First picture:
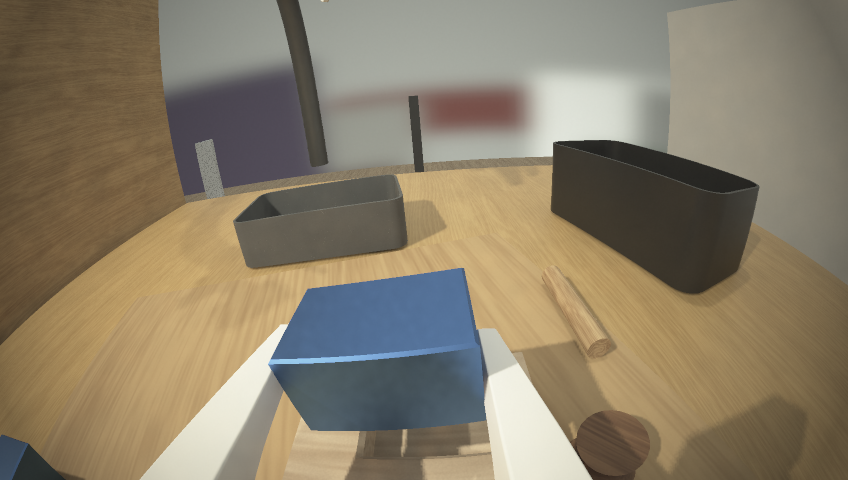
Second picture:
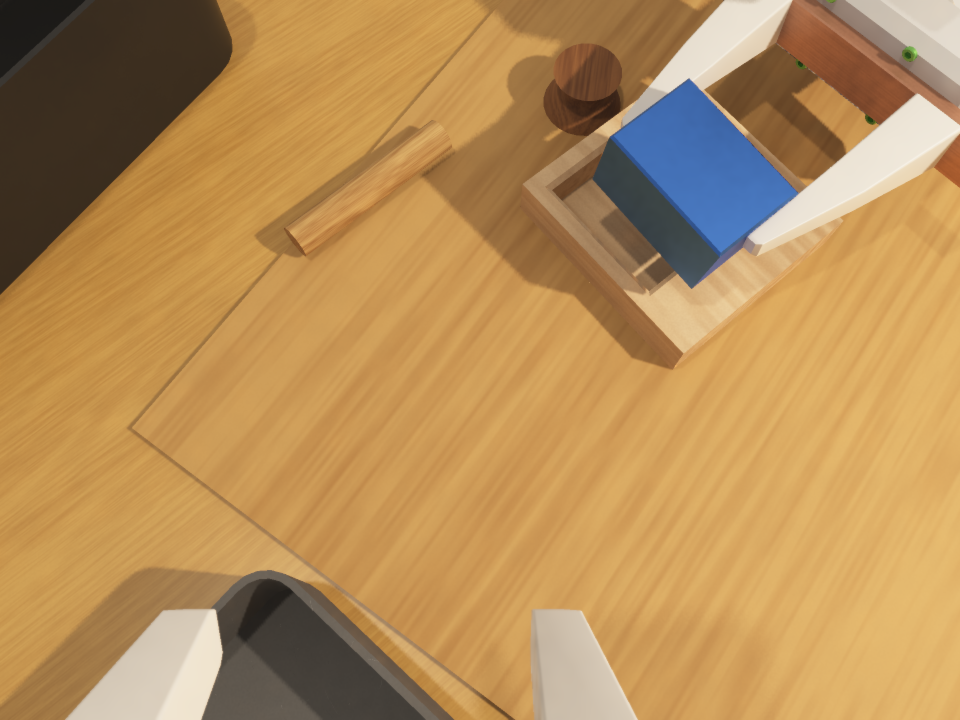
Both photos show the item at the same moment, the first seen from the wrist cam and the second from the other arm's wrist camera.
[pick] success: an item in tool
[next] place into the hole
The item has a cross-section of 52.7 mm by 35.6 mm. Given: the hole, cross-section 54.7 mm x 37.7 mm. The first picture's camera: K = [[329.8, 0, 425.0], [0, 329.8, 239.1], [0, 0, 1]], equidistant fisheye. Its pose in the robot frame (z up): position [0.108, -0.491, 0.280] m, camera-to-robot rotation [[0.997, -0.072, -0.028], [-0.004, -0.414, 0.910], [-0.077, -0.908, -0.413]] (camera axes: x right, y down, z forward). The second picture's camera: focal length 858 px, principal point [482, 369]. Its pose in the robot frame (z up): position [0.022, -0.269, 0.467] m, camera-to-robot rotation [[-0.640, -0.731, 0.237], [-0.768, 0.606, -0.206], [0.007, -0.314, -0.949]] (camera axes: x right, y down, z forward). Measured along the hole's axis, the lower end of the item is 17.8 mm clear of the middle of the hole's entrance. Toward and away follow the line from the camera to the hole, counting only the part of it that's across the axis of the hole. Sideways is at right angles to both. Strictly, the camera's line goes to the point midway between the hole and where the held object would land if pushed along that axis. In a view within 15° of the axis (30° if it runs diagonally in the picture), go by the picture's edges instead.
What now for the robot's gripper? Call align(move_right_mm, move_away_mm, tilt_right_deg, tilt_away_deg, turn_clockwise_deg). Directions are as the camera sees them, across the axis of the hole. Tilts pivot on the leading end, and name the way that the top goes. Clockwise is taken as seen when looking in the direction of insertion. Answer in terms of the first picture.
align(13.7, 1.1, 5, -1, 0)
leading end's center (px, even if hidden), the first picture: [398, 386]
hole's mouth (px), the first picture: [441, 409]
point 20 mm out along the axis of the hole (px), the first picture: [439, 374]
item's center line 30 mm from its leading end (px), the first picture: [374, 316]
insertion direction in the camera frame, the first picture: [0.08, 0.91, 0.41]
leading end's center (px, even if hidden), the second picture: [677, 206]
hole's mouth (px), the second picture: [637, 208]
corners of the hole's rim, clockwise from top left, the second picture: [552, 187], [624, 133], [723, 230], [650, 289]
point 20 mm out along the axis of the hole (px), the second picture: [647, 181]
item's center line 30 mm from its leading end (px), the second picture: [703, 166]
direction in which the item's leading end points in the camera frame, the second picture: [-0.06, 0.25, 0.97]
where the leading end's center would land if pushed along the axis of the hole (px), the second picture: [666, 229]
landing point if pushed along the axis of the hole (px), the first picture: [404, 416]
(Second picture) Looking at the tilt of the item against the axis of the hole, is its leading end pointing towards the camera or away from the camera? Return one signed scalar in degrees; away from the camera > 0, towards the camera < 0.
3
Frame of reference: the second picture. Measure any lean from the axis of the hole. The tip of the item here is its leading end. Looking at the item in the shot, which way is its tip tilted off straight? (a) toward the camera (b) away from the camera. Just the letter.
b
